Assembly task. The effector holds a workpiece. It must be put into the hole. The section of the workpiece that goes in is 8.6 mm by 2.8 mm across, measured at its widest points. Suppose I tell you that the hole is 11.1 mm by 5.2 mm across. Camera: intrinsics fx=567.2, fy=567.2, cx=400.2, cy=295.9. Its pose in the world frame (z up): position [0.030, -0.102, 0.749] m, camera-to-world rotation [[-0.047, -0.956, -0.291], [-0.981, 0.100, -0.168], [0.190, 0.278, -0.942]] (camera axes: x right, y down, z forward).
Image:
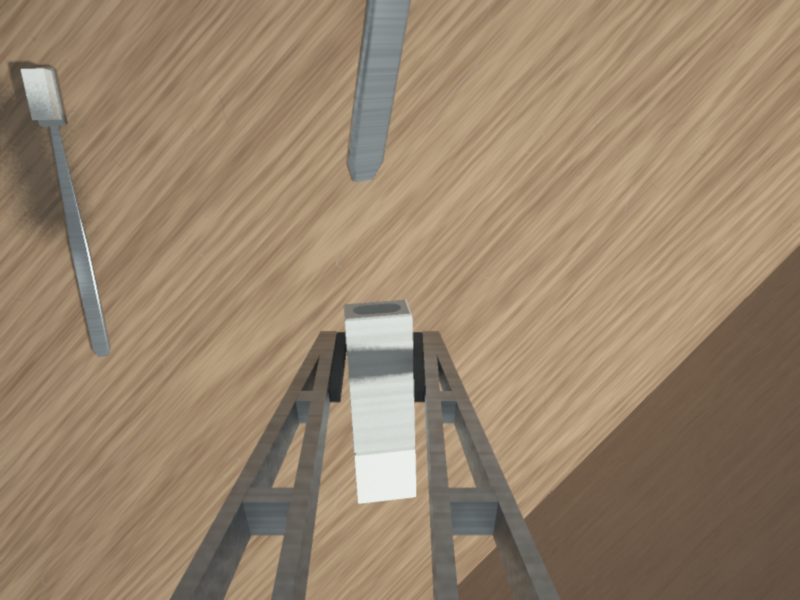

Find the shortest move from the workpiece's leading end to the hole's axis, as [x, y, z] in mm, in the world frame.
[-0.1, -1.6, 1.3]
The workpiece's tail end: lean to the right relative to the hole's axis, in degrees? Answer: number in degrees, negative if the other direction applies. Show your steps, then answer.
Leading end at [362, 178]
20 mm back along its center line: [376, 85]
If it were straight, that would be at [356, 77]
The difference has a component of 18.7 px to the right
At about 5.18 px/mm, that's 18.7 / 5.18 = 3.6 mm
Its tail end leans asin(3.6 / 20) = 10° that way, so its leading end points to the left
=> +10
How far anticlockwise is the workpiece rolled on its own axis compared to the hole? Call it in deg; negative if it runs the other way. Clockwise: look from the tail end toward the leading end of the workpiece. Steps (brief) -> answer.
Across its leading end, its midline runs from [351, 180] to [372, 177]
Matched to the hole, that would run from [350, 177] to [374, 180]
So it's rolled about 25° anticlockwise
=> +25
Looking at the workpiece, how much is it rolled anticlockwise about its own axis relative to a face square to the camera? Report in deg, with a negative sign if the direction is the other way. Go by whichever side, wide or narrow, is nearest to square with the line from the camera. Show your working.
Across its leading end, its midline runs from [351, 180] to [372, 177]
Square to the camera, that would run from [350, 176] to [374, 180]
So it's rolled about 33° anticlockwise
=> +33
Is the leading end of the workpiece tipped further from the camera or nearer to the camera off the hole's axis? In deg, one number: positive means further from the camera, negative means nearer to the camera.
+19
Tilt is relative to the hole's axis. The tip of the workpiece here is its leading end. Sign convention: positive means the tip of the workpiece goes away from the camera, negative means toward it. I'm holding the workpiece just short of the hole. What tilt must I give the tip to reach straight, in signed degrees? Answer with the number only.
-19
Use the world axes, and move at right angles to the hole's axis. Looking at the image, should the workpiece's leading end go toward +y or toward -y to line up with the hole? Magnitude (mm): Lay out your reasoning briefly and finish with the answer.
Move to the right ≈ 1.7 mm, along [-0.01, -0.99, 0.13]
Move further from the camera ≈ -1.1 mm, along [0.10, -0.13, -0.99]
y: 1.7 × -0.99 + -1.1 × -0.13 = -1.5 mm
=> 1.5 mm -y
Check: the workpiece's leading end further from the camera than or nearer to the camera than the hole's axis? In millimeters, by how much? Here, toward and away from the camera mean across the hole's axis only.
1.1 mm further
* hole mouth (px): [376, 308]
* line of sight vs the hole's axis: 66°
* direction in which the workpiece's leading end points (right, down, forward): [-0.17, 0.75, 0.64]
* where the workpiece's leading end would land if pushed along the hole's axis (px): [369, 307]
